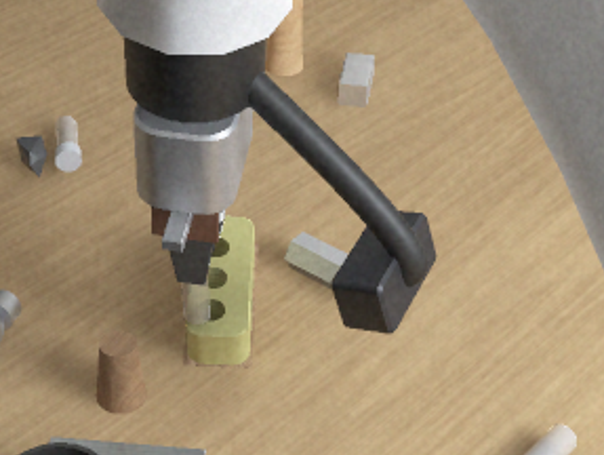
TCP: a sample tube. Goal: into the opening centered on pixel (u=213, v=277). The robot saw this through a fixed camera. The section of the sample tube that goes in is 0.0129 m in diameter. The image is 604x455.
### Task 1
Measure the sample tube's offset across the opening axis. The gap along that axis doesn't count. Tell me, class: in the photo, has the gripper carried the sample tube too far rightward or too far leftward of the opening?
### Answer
It has carried it too far leftward.
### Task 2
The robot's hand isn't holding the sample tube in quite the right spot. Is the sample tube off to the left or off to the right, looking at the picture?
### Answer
It's off to the left.
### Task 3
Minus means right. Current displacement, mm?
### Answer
9 mm
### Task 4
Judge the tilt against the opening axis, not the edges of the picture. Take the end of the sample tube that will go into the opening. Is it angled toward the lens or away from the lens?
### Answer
Toward the lens
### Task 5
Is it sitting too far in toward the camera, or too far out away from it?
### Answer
Too far in toward the camera
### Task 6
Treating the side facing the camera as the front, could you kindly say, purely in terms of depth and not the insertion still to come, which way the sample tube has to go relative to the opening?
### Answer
Toward the back
